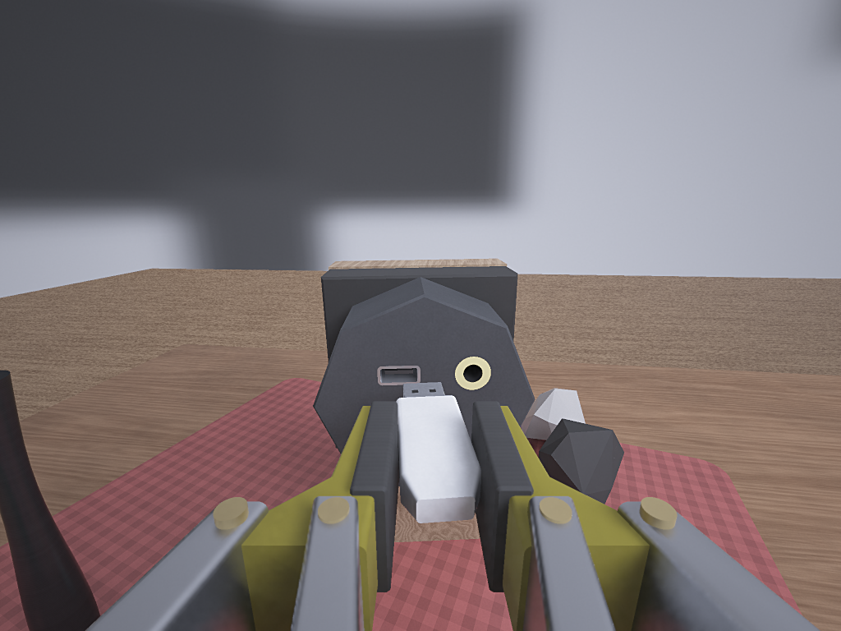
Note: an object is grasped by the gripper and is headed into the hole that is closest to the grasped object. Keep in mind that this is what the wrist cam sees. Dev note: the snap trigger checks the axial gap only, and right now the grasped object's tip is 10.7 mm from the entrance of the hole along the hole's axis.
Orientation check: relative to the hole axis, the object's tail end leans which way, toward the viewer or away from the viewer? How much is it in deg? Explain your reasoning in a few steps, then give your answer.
Leading end at (422, 389)
30 mm back along its center line: (433, 447)
If it were straight, that would be at (427, 448)
The difference has a component of 0.1 px away from the viewer
At about 3.61 px/mm, that's 0.1 / 3.61 = 0.0 mm
Its tail end leans asin(0.0 / 30) = 0° that way
Final answer: 0°
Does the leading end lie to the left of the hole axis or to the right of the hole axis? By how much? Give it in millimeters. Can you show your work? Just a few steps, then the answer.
Leading end at (422, 389), hole at (399, 375)
Gap along the axis ≈ 10.7 mm
Pushed straight in, it lands at (420, 374)
Its miss has a component of 21.7 px to the right
Scale that way ≈ 2.93 px/mm
Offset = 21.7 / 2.93 = 7.4 mm
Final answer: right, 7.4 mm
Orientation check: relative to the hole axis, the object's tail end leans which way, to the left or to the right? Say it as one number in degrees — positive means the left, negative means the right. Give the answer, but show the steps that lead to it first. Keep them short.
Leading end at (422, 389)
30 mm back along its center line: (433, 447)
If it were straight, that would be at (427, 448)
The difference has a component of 5.8 px to the right
At about 4.2 px/mm, that's 5.8 / 4.2 = 1.4 mm
Its tail end leans asin(1.4 / 30) = 3° that way, so its leading end points to the left
Final answer: -3
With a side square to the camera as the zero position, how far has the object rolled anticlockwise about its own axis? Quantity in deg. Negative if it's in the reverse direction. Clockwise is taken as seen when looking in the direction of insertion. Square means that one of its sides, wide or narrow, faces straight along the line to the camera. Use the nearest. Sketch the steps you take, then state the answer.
Across its leading end, its midline runs from (403, 389) to (441, 388)
Square to the camera, that would run from (403, 392) to (440, 385)
So it's rolled about 10° clockwise
Final answer: -10
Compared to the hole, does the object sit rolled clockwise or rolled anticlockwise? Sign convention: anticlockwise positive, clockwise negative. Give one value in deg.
-1
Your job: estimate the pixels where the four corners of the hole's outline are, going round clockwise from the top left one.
(380, 369), (417, 368), (417, 381), (380, 382)
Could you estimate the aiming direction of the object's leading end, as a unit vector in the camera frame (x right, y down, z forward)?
[-0.09, -0.28, 0.96]
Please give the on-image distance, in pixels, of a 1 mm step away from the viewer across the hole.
2.7
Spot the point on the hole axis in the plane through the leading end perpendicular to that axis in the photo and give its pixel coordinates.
(398, 390)
